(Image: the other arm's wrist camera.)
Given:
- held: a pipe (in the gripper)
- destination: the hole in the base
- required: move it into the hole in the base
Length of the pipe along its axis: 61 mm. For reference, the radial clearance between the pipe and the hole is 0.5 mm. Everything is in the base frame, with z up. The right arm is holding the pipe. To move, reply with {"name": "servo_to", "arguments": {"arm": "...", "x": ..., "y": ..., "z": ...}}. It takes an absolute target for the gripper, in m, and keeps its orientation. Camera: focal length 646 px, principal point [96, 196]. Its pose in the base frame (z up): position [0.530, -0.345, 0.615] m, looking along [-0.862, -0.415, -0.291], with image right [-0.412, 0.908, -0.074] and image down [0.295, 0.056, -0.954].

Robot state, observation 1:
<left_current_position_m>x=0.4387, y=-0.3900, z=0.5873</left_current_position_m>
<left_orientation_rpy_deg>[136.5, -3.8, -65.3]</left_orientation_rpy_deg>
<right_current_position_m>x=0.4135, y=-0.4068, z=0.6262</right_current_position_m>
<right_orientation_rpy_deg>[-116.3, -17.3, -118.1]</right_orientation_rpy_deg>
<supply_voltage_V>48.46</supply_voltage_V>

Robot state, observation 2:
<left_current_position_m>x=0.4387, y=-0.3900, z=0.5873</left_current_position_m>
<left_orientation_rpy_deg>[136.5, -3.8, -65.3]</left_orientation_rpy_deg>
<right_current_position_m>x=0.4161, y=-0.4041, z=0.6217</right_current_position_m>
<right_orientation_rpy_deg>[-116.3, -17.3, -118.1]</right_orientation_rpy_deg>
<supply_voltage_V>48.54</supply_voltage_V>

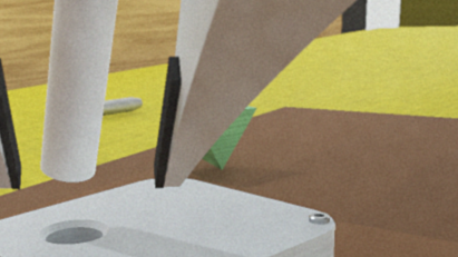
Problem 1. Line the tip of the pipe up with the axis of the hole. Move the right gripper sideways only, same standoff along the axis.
{"name": "servo_to", "arguments": {"arm": "right", "x": 0.4191, "y": -0.4024, "z": 0.6217}}
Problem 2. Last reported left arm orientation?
[136.5, -3.8, -65.3]
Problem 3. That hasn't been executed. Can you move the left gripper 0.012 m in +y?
{"name": "servo_to", "arguments": {"arm": "left", "x": 0.4387, "y": -0.3780, "z": 0.5873}}
